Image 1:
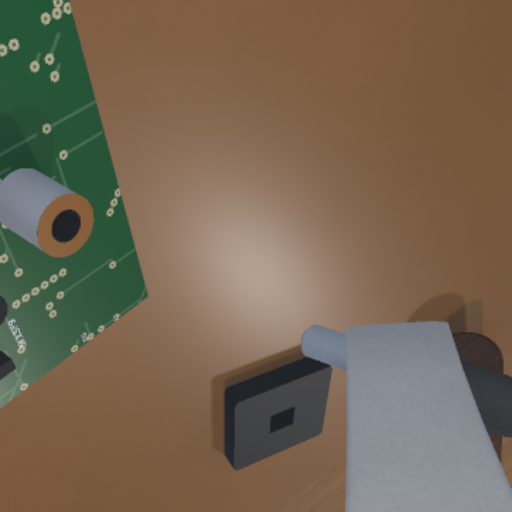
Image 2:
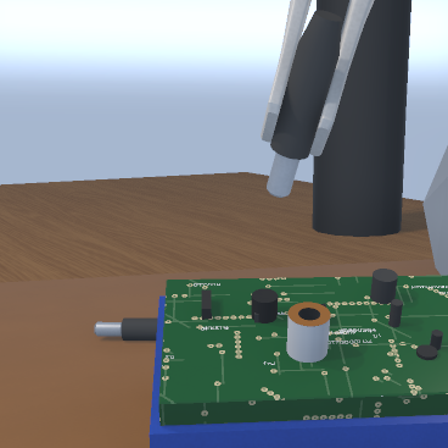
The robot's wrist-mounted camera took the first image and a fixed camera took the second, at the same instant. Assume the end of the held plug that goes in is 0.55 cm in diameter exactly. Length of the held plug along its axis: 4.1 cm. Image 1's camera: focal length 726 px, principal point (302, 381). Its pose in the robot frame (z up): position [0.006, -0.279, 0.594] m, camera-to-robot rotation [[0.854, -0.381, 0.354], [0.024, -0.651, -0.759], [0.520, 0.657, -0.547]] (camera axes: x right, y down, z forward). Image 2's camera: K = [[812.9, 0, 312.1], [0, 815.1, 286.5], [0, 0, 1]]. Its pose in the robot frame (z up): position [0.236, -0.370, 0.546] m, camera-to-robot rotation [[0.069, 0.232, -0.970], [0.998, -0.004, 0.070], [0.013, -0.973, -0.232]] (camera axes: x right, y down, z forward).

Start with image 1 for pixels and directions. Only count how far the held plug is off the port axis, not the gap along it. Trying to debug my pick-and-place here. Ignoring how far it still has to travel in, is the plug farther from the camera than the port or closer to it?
Farther
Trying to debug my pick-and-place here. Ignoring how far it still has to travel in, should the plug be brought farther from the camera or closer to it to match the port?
Closer
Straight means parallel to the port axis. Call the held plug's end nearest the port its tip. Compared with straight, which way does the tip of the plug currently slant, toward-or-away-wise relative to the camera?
Away from the camera
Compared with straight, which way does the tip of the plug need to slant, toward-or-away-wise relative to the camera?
Toward the camera
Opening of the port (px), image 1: (66, 226)
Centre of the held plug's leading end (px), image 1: (308, 339)
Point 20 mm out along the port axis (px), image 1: (146, 275)
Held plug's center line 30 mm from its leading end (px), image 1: (472, 396)
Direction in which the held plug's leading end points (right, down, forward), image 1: [-0.78, -0.30, 0.55]
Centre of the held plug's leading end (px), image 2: (277, 193)
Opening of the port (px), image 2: (309, 314)
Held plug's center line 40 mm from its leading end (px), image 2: (327, 20)
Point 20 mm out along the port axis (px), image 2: (313, 249)
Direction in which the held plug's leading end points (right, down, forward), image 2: [-0.27, 0.80, 0.54]
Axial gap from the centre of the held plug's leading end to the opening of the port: 42.2 mm
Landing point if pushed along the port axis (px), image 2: (272, 343)
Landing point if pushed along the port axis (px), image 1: (136, 237)
